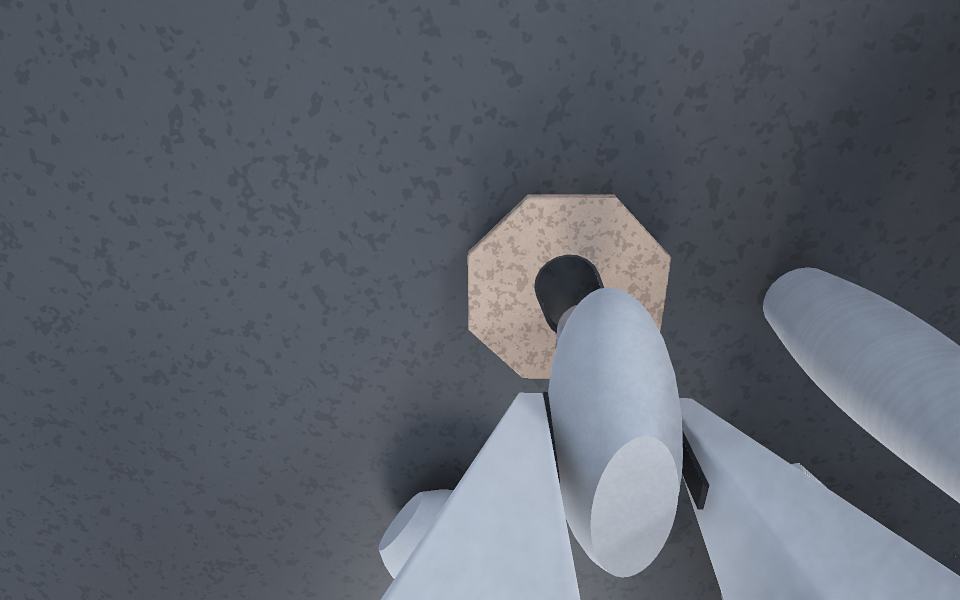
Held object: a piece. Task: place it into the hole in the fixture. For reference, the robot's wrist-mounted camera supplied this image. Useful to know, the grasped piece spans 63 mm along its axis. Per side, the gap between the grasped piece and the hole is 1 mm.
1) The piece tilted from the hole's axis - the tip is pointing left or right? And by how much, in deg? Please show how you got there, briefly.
Tip at (581, 332)
50 mm back along its center line: (617, 457)
If it were straight, that would be at (617, 456)
The difference has a component of 0.3 px left
At about 5.42 px/mm, that's 0.3 / 5.42 = 0.1 mm
Its tail end leans asin(0.1 / 50) = 0° that way
=> 0°
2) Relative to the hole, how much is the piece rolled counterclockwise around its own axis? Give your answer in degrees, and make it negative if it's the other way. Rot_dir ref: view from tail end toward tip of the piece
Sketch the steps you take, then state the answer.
Across its tip, its midline runs from (560, 332) to (602, 333)
Matched to the hole, that would run from (562, 339) to (601, 325)
So it's rolled about 24° clockwise
=> -24
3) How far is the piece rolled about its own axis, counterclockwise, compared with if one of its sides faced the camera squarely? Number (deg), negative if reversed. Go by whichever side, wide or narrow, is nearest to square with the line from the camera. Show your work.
Across its tip, its midline runs from (560, 332) to (602, 333)
Square to the camera, that would run from (561, 338) to (601, 327)
So it's rolled about 19° clockwise
=> -19
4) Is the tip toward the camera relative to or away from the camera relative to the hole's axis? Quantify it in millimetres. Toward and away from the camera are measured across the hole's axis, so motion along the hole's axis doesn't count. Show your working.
Tip at (581, 332), hole at (572, 298)
Gap along the axis ≈ 10.6 mm
Pushed straight in, it lands at (576, 315)
Its miss has a component of 18.0 px away from the camera
Scale that way ≈ 3.12 px/mm
Offset = 18.0 / 3.12 = 5.8 mm
=> away, 5.8 mm
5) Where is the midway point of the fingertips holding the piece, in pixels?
(602, 404)
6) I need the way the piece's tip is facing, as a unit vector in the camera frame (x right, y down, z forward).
[0.04, -0.41, 0.91]
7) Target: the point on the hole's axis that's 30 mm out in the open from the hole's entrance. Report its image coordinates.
(587, 349)
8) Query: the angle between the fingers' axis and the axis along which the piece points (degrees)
0°
